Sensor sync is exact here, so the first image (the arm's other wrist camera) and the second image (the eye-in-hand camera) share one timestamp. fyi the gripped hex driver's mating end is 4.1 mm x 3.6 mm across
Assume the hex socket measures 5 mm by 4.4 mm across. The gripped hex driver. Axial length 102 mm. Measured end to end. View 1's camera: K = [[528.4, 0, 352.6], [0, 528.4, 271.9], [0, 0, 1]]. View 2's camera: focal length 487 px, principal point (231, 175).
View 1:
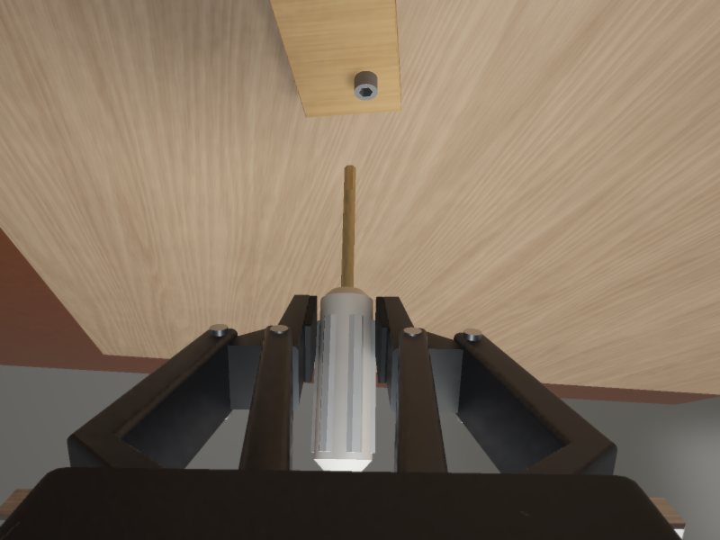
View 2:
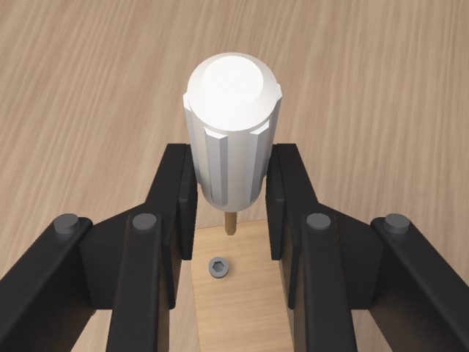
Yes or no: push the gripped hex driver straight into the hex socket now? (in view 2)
No. Tilt the gripped hex driver's rear end 3° down in the image, pivoting on its tip. Roll it 8° counterclockwise, as seen from its rear end. Move the gripped hex driver 0.52 cm left and 0.94 cm down in the image. Then push it straight in.
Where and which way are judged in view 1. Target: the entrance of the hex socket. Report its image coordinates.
(365, 92)
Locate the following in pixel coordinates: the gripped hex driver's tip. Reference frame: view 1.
(350, 167)
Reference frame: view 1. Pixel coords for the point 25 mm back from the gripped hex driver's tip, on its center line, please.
(348, 230)
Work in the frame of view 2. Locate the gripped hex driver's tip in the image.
(230, 231)
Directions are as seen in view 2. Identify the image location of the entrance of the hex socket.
(218, 266)
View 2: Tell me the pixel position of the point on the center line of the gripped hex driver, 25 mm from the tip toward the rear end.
(230, 210)
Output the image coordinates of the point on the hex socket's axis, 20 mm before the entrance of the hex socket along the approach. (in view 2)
(217, 258)
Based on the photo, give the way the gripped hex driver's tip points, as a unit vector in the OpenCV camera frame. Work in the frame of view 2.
[-0.01, 0.37, 0.93]
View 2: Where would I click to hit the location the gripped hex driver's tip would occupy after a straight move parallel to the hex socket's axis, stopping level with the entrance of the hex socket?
(230, 244)
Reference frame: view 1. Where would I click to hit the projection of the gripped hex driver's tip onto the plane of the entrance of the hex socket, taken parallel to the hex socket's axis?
(351, 109)
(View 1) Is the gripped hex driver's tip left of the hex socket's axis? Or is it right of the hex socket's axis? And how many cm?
0.54 cm left
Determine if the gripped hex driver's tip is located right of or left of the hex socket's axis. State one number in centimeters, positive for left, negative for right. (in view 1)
0.54
